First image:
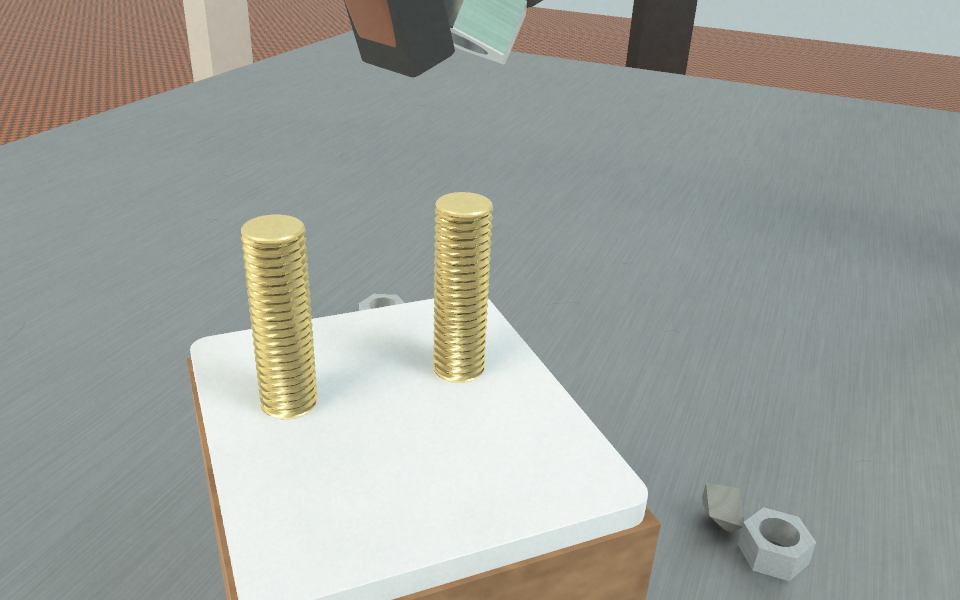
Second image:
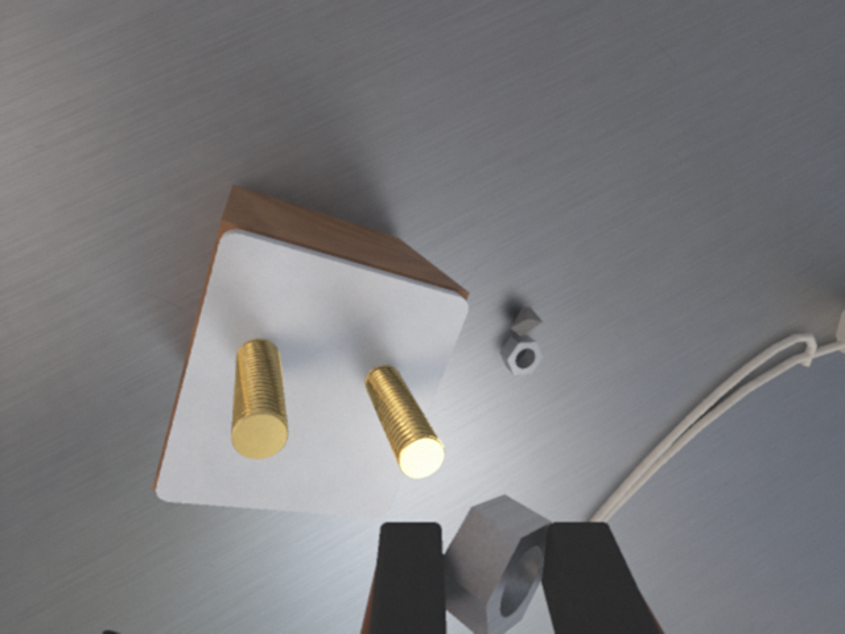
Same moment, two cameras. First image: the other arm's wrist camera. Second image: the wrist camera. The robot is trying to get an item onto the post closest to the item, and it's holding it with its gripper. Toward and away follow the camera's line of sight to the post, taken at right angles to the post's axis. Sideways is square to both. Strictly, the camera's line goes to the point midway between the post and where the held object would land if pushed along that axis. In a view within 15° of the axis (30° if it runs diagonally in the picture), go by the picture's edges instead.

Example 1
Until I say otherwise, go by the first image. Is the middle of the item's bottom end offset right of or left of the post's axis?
Left

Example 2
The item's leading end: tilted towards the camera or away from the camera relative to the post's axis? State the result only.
Towards

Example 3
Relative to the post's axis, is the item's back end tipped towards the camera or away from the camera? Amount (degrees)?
Away, 20 degrees

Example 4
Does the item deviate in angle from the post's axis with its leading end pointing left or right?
Left

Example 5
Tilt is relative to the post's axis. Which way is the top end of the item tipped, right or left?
It's tipped right.

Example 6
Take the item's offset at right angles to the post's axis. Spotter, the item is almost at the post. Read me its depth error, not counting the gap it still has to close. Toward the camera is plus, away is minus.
-2.2 mm

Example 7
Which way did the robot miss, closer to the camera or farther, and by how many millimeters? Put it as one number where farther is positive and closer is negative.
+2.2 mm
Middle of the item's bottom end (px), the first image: (456,39)
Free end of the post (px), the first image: (464,202)
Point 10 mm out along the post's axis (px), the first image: (465,155)
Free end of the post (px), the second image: (422,458)
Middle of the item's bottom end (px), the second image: (473,547)
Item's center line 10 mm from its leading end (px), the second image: (520,580)
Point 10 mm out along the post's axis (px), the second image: (435,485)
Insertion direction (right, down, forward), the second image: [-0.30, -0.34, 0.89]
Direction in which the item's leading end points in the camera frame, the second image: [-0.73, -0.26, 0.63]
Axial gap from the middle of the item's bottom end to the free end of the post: 31.5 mm
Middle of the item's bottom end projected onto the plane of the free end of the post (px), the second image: (421,447)
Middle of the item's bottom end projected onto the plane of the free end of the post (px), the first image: (453,197)

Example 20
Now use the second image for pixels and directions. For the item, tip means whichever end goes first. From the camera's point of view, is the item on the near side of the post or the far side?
The near side.

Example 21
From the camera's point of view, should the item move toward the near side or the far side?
Toward the far side.
